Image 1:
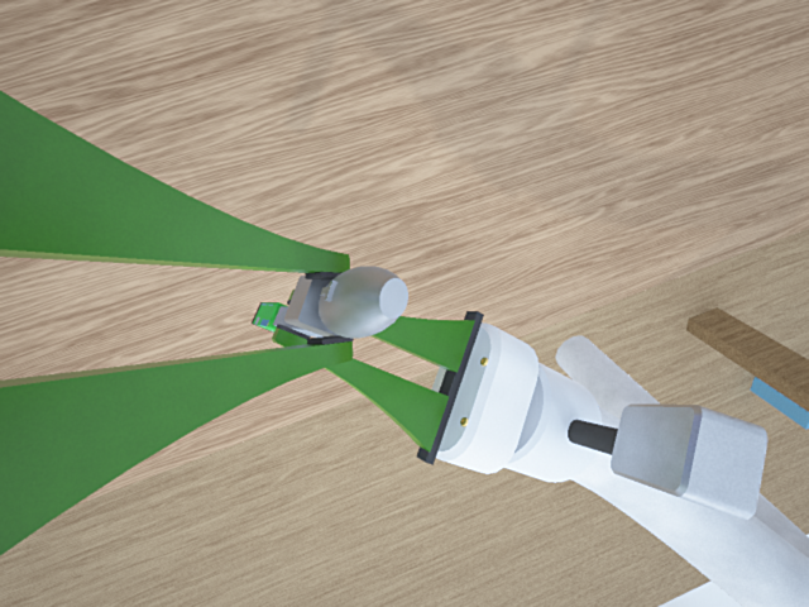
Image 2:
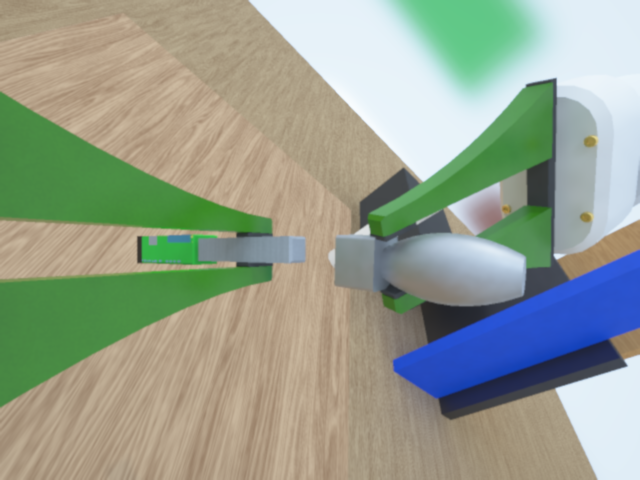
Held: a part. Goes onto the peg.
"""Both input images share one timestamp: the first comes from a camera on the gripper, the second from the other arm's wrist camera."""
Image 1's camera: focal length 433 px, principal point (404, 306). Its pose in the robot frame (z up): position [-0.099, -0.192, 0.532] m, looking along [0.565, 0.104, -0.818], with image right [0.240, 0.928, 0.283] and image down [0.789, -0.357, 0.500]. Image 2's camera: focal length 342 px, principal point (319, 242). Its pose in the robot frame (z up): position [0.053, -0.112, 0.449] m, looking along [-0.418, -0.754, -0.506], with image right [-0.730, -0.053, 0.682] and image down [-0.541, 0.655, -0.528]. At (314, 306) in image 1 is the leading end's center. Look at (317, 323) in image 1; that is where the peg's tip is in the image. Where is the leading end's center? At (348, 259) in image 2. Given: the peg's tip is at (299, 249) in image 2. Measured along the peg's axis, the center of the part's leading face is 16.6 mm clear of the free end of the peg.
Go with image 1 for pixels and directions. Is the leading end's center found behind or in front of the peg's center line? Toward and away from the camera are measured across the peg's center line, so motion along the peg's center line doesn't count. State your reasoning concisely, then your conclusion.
Image 1: leading end at (314, 306), peg at (317, 323)
Image 2: leading end at (348, 259), peg at (299, 249)
Let g be the gap along the axis, d the offset away from image 1's camera, and s the offset downward in image 1
s ≈ -6.4 mm
In image 1 it looks -2.1 mm out along the axis: 0.31 g + 0.95 d + 0.05 s = -2.1
In image 2 it looks 18.7 mm out along the axis: 0.8 g - 0.57 d - 0.2 s = 18.7
Solving: g = 16.6 mm, d = -7.3 mm
So: In front
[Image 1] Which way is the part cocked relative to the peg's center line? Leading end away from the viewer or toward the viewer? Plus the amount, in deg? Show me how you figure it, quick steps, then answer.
If it were straight, the part would be seen about 17° from end-on
It's seen about 21° from end-on
Its rear end leans 21 - 17 = 4° away from the viewer, so its leading end points toward the viewer
So: 4° toward
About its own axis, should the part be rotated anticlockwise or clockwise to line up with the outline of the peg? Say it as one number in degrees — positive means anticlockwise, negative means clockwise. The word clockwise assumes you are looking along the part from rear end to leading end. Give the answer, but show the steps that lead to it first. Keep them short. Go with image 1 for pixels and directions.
Across its leading end, its midline runs from (305, 330) to (322, 284)
Matched to the peg, that would run from (304, 329) to (322, 284)
So it's rolled about 2° anticlockwise
So: -2
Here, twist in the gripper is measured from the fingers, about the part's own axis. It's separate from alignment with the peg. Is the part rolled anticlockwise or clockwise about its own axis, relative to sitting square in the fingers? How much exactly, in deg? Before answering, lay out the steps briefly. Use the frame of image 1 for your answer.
Across its leading end, its midline runs from (305, 330) to (322, 284)
Square in the fingers, that would run from (315, 331) to (313, 282)
So it's rolled about 23° clockwise
So: 23° clockwise
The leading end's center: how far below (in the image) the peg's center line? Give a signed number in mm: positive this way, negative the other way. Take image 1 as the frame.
-6.4
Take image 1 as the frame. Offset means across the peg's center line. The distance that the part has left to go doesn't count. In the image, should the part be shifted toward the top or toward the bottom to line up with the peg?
Toward the bottom
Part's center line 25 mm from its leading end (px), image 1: (341, 303)
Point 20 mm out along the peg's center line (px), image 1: (334, 325)
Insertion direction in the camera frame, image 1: [-0.49, 0.00, 0.87]
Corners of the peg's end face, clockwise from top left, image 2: (292, 238), (305, 239), (305, 260), (292, 260)
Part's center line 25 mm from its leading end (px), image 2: (411, 265)
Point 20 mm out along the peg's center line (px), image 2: (344, 249)
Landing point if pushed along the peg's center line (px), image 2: (312, 258)
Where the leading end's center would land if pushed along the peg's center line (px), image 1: (301, 306)
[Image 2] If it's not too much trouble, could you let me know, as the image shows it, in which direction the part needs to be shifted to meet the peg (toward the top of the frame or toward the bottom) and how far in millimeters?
Toward the top of the frame, 3.5 mm
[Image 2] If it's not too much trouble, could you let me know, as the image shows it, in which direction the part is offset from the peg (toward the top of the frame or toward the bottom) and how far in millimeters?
Toward the bottom of the frame, 3.5 mm
